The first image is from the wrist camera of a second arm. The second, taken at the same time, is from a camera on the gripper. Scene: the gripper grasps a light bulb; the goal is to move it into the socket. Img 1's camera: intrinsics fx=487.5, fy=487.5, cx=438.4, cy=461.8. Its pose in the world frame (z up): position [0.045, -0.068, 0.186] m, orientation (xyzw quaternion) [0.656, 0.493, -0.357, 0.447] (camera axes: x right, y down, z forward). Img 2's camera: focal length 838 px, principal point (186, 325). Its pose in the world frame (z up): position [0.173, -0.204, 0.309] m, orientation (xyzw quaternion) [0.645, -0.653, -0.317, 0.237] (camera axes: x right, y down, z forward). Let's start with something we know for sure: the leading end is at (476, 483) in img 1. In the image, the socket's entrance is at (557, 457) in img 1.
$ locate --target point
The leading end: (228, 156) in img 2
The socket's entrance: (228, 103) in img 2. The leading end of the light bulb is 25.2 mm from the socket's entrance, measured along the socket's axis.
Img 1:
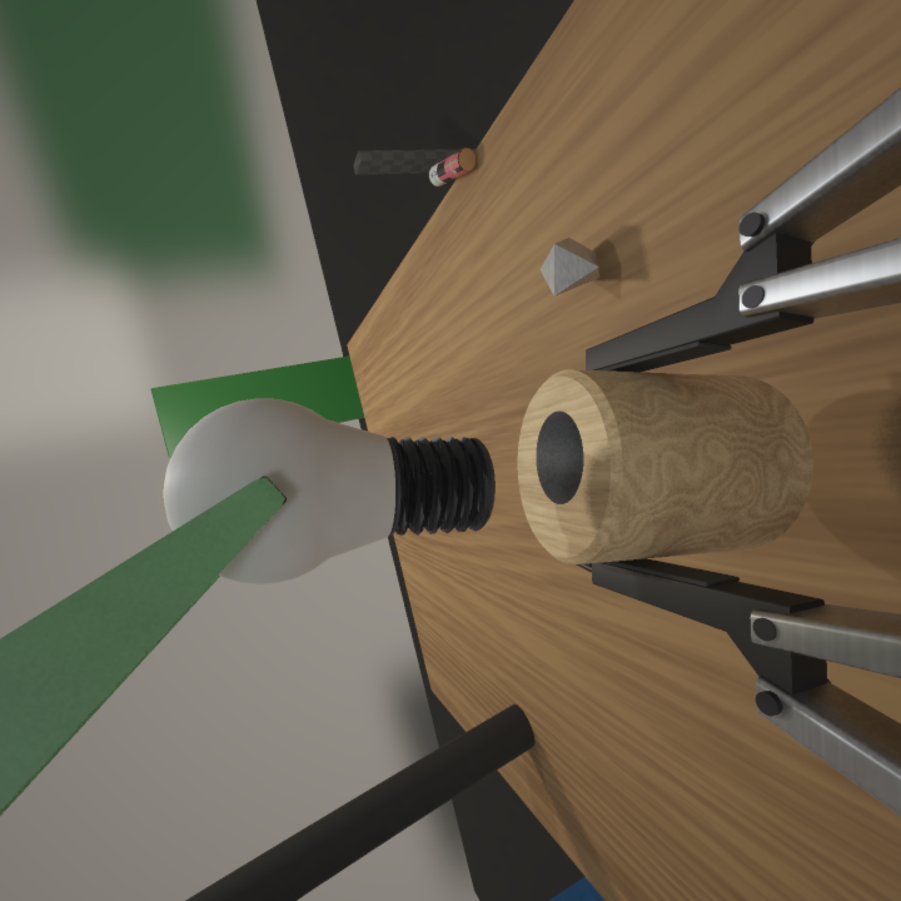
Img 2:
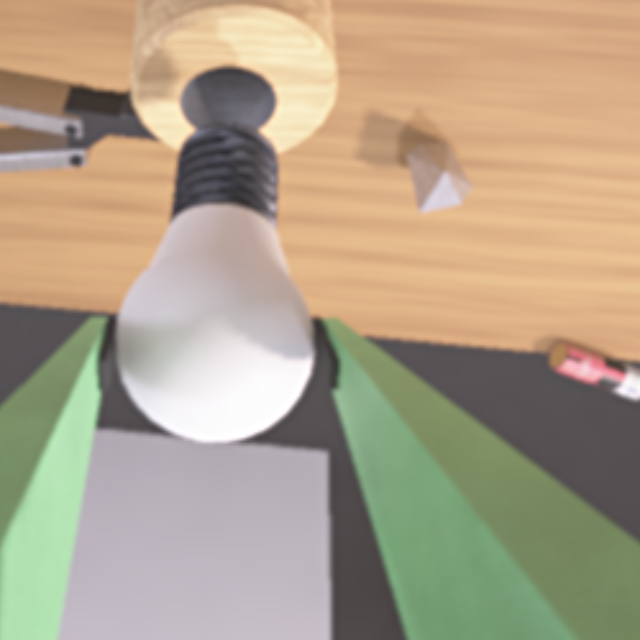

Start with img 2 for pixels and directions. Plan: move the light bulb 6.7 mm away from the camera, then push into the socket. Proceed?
Not yet. Swing the light bulb's rear end 3.3° right, pivoting on its leading end. Then make that move, and guide it straight in.
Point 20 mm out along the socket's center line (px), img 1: (493, 459)
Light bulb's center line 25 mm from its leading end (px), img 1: (386, 486)
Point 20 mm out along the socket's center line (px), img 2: (228, 159)
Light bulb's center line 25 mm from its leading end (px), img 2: (222, 236)
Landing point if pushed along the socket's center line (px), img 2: (228, 85)
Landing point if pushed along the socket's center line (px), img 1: (559, 480)
